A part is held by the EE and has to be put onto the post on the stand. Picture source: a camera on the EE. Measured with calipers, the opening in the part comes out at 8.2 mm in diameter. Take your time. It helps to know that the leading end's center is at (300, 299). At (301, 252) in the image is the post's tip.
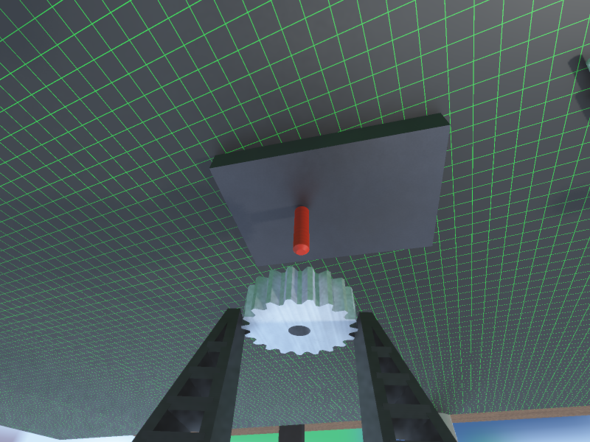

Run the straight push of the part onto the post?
Yes. It's lined up and straight, so guide it straight on.
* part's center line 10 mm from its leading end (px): (299, 322)
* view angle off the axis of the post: 49 degrees
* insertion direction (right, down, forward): [0.03, -0.68, 0.73]
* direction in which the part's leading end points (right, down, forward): [0.03, -0.68, 0.73]
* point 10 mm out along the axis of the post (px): (300, 269)
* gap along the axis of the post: 25.0 mm
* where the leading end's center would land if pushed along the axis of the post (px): (300, 252)
